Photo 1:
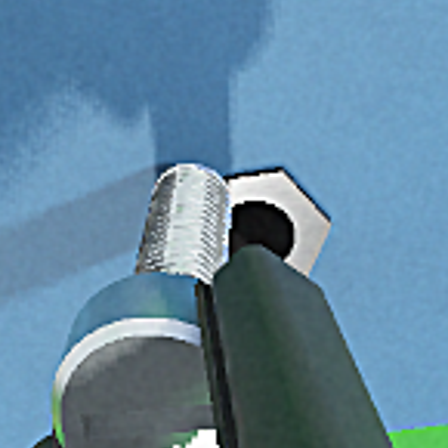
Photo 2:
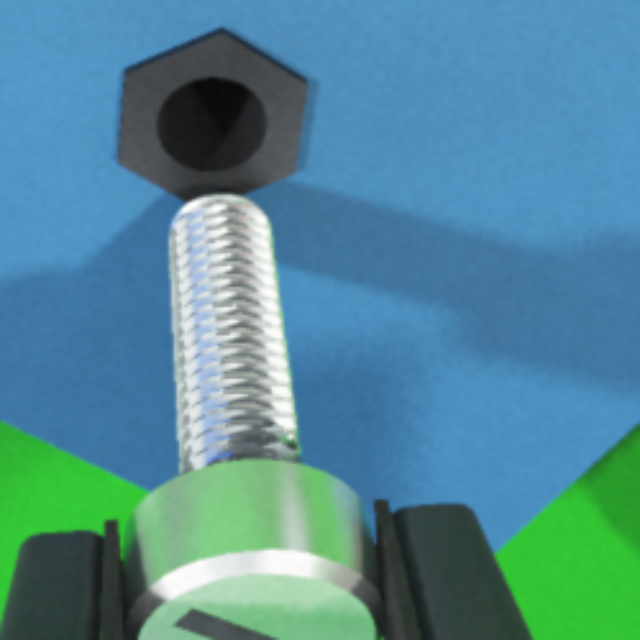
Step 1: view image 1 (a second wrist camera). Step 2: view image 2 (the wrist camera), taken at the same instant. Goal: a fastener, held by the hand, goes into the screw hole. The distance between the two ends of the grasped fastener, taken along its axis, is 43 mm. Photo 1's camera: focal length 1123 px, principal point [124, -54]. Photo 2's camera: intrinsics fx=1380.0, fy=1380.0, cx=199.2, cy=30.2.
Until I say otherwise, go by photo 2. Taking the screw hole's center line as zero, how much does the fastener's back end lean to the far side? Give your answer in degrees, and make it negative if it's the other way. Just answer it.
7
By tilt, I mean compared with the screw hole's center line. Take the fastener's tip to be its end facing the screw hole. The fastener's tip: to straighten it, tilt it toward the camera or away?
Away, by 7°.
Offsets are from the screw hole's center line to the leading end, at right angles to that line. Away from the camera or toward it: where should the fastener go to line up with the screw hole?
Toward it
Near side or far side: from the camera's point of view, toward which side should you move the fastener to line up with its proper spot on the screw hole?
Near side
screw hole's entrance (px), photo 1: [254, 236]
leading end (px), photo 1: [192, 198]
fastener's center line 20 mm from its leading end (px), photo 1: [178, 284]
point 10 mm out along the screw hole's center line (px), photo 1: [260, 284]
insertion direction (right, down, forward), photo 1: [0.04, -0.32, 0.95]
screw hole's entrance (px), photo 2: [211, 125]
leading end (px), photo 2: [219, 229]
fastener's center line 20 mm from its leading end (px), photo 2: [234, 392]
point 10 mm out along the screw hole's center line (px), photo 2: [217, 185]
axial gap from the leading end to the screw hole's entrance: 2.2 mm
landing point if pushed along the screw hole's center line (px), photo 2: [218, 215]
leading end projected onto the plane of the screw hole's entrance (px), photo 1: [191, 189]
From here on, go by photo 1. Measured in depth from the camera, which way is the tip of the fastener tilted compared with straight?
Away from the camera
